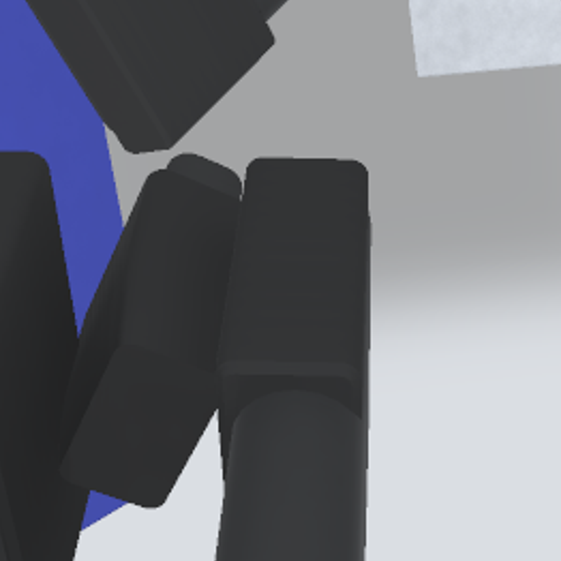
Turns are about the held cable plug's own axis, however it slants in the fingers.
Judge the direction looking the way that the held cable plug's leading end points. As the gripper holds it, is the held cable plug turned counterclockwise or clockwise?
Clockwise
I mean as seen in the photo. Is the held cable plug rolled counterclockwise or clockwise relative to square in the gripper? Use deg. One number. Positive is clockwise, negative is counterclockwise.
25.7
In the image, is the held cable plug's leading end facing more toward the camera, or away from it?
Away
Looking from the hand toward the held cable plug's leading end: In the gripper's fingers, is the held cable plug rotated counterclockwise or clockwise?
Clockwise
